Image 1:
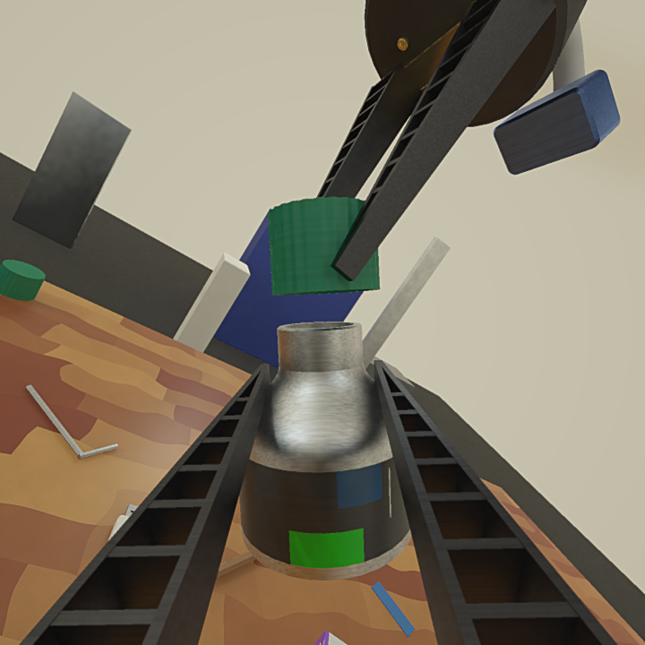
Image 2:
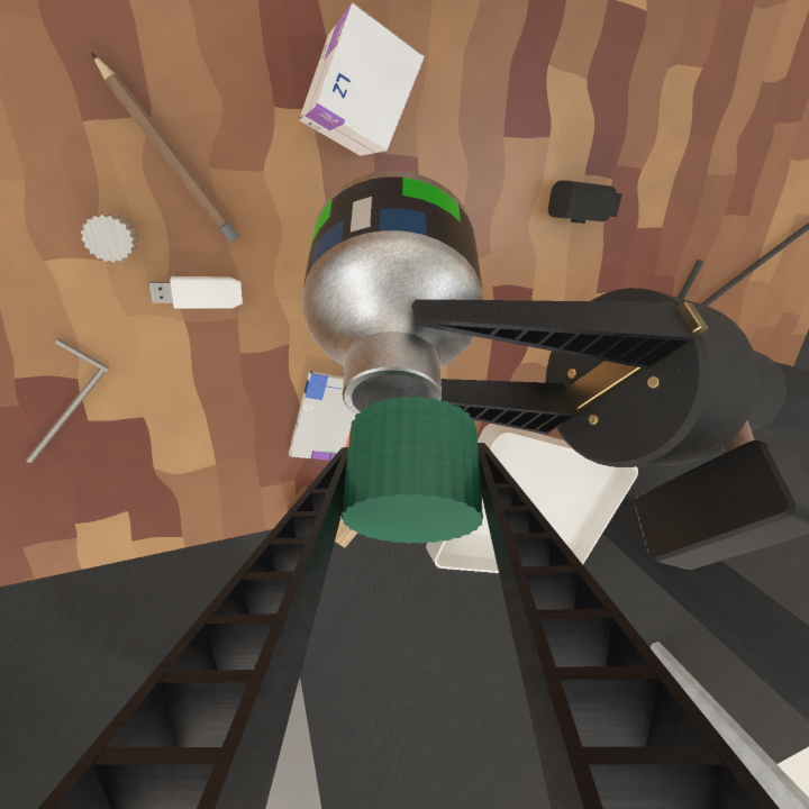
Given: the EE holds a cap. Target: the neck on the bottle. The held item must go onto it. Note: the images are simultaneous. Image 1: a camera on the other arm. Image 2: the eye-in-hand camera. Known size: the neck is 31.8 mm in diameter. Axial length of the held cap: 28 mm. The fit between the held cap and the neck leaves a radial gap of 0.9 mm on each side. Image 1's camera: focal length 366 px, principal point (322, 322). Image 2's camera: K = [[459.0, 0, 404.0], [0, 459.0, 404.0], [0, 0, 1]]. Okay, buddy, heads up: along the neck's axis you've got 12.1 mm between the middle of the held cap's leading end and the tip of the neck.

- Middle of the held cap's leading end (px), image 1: (326, 292)
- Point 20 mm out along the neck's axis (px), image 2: (391, 455)
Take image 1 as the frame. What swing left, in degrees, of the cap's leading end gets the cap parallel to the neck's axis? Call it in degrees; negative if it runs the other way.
0.7
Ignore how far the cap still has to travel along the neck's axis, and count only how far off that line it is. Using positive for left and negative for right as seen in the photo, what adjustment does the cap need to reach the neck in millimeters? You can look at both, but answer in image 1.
+3 mm
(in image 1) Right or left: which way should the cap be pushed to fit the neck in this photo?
It should be pushed to the left.
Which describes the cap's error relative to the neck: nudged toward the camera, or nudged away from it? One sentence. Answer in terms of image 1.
It's nudged toward the camera.
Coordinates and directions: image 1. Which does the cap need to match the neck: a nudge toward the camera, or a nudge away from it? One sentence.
It needs a nudge away from the camera.
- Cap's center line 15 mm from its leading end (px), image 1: (324, 250)
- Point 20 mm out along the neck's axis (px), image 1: (317, 271)
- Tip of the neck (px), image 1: (319, 325)
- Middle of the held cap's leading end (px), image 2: (413, 431)
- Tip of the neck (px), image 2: (392, 399)
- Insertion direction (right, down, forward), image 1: [0.04, 1.00, 0.08]
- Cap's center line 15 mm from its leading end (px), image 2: (412, 477)
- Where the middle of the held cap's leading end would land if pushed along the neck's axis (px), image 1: (327, 326)
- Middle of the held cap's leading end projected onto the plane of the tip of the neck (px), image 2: (412, 399)
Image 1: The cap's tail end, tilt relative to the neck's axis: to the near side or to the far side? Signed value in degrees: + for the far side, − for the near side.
1.4
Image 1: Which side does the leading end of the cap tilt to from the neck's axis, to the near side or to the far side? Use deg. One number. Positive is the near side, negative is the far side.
1.4
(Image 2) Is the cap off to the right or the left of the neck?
It's off to the right.
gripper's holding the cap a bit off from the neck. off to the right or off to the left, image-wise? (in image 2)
to the right
